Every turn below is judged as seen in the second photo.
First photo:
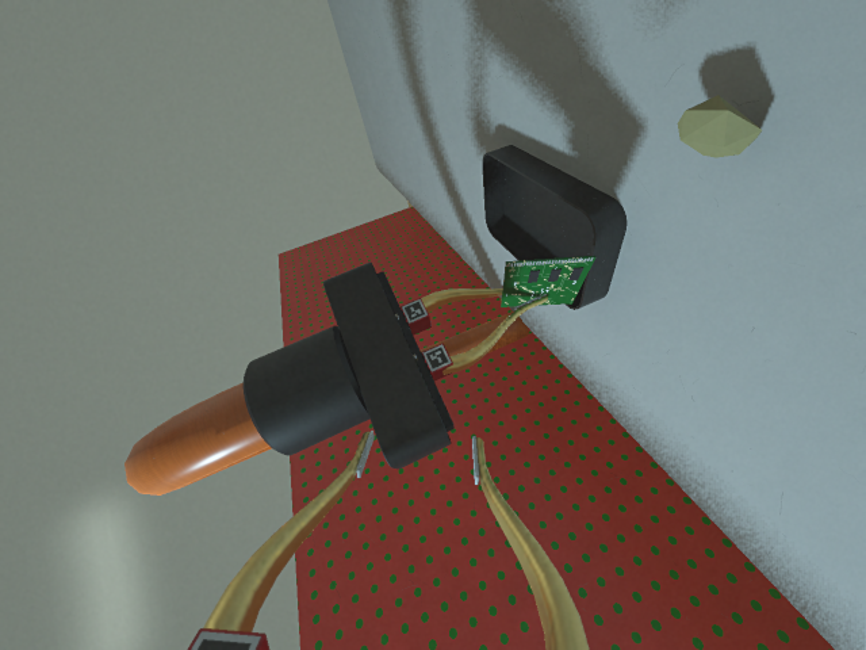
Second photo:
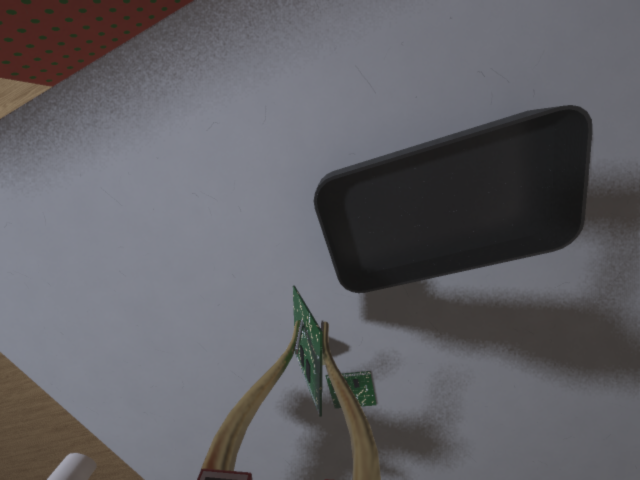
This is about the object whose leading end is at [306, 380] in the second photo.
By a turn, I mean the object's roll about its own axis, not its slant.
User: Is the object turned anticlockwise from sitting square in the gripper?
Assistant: yes
